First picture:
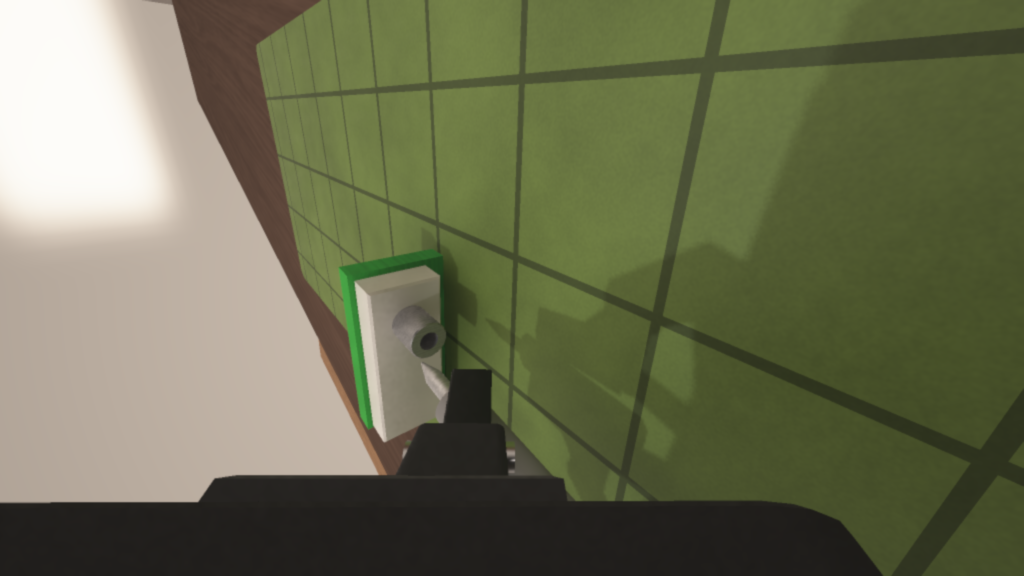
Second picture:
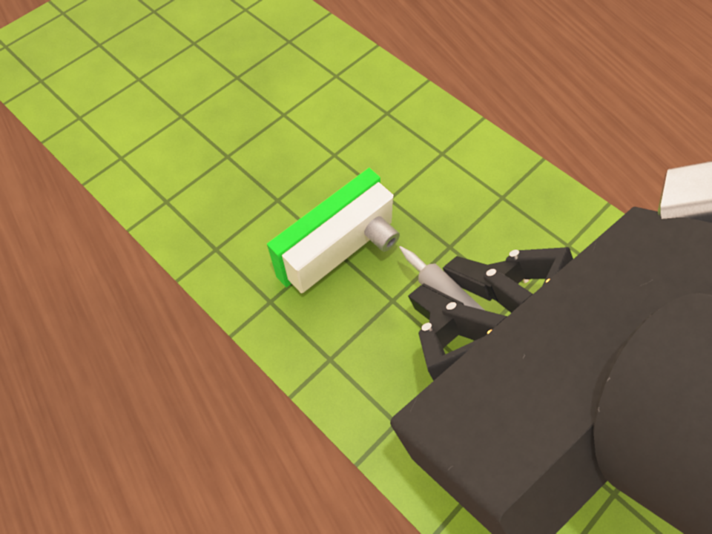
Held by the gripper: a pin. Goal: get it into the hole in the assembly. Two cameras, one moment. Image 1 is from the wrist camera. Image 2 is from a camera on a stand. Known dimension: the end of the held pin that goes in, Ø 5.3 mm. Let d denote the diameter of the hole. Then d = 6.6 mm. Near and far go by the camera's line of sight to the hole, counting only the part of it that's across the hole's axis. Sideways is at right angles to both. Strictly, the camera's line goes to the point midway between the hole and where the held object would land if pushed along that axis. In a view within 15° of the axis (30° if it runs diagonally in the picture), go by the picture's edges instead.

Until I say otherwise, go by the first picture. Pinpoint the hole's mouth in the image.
(429, 341)
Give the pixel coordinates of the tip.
(422, 362)
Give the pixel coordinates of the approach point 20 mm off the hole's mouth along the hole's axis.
(461, 373)
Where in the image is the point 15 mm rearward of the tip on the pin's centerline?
(445, 391)
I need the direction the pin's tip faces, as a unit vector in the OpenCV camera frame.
[-0.61, -0.42, 0.68]
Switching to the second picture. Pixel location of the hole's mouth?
(391, 242)
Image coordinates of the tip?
(399, 246)
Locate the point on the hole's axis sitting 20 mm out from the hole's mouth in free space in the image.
(417, 266)
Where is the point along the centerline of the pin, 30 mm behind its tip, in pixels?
(440, 285)
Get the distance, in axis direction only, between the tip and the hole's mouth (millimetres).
7.6 mm
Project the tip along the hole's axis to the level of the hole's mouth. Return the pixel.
(389, 237)
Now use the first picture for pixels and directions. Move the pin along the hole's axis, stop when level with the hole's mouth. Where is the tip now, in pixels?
(411, 350)
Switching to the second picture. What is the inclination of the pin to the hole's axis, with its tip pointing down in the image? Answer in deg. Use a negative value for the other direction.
-1
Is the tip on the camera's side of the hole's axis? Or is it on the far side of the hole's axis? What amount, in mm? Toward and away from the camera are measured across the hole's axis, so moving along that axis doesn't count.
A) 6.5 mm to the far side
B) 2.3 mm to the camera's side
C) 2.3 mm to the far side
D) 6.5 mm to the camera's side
D
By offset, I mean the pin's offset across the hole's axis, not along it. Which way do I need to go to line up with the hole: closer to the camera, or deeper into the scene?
Deeper into the scene.
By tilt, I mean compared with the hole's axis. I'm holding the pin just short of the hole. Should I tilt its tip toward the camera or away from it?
Toward the camera.
